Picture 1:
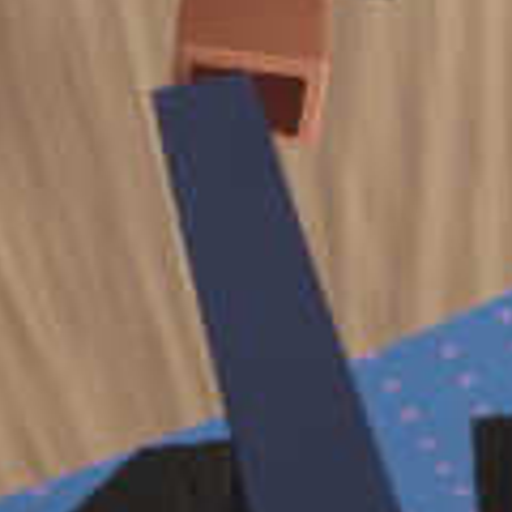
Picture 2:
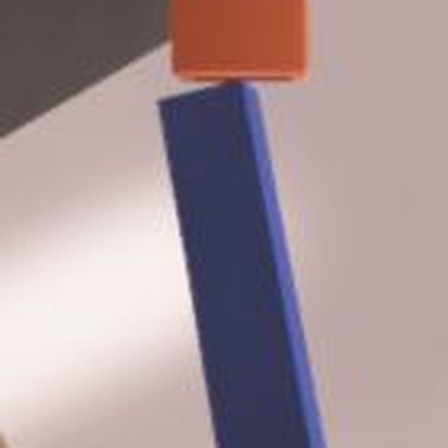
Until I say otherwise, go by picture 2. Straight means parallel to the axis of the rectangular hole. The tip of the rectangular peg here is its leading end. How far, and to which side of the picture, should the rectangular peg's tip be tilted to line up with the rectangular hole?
10° to the right

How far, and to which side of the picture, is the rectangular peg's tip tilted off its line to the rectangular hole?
10° to the left

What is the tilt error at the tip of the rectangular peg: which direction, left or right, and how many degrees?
Left, 10°

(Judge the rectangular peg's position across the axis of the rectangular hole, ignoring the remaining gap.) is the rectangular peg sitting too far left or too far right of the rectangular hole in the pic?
too far left

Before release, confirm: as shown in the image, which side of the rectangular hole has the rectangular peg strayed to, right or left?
Left

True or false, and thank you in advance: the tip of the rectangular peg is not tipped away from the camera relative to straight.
False

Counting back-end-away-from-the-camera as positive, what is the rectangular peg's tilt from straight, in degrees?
-13 degrees
